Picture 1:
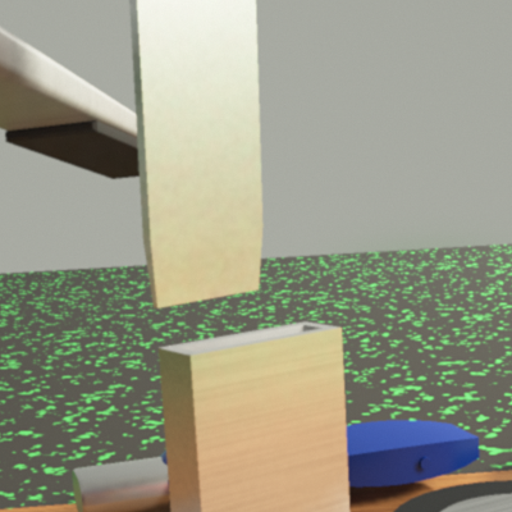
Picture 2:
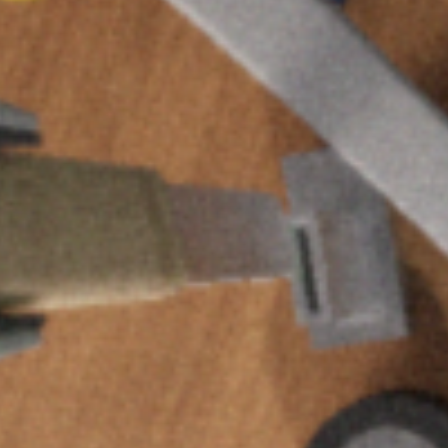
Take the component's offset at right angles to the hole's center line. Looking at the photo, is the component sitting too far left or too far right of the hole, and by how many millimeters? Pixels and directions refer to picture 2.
Too far left, 2.4 mm
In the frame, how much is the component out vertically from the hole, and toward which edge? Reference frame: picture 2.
6.7 mm, toward the top edge
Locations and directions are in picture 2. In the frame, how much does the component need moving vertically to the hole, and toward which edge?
6.7 mm, toward the bottom edge
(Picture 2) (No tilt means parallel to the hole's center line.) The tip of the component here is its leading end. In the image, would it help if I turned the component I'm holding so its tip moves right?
No
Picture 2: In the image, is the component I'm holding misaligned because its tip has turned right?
Yes
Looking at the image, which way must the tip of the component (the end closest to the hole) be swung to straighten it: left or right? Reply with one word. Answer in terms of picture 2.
left
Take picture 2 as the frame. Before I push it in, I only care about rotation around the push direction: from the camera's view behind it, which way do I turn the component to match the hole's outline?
Clockwise
